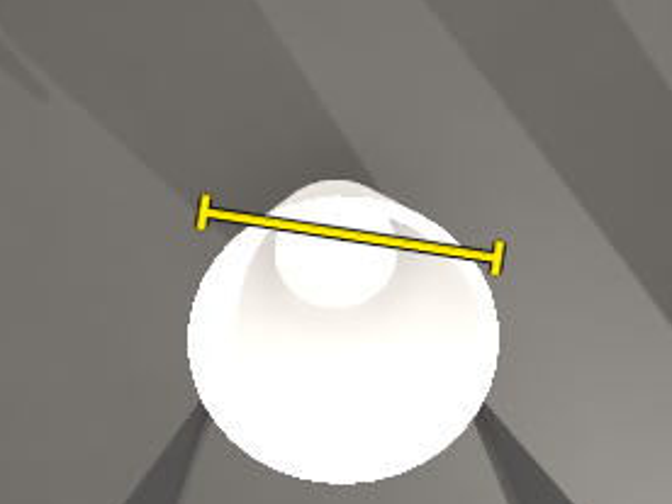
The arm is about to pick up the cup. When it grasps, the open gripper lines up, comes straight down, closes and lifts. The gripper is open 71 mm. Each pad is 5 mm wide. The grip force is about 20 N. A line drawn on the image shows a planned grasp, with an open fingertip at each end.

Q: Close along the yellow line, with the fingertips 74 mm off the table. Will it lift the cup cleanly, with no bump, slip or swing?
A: No.
